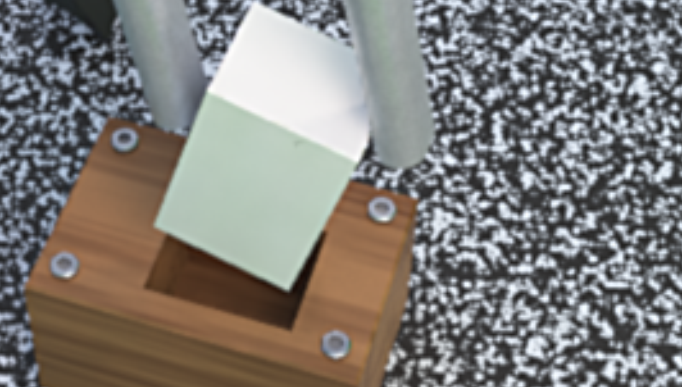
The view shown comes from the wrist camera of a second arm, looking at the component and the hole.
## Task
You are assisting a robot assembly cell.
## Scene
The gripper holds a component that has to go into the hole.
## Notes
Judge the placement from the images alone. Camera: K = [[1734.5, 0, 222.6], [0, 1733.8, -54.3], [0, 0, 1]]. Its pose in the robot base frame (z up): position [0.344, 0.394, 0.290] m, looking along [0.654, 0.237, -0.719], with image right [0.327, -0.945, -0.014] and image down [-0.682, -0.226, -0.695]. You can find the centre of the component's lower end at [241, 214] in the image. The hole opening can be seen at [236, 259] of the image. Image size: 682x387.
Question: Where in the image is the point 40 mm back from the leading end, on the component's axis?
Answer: [300, 87]
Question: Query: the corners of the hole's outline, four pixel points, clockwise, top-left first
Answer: [184, 192], [327, 232], [291, 331], [142, 288]
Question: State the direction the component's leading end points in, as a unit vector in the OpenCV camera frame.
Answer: [-0.22, 0.61, 0.77]
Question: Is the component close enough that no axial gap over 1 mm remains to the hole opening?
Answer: No
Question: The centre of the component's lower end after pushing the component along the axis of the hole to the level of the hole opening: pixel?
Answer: [241, 249]
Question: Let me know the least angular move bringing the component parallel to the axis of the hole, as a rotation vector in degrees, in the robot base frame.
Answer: [-15, 1, 0]
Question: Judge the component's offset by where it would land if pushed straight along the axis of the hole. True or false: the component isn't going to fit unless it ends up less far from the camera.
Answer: True
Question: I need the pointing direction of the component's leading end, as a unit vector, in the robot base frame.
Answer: [0.02, 0.25, -0.97]
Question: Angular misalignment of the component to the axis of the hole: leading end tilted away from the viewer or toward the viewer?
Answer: Away
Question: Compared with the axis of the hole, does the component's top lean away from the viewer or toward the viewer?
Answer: Toward
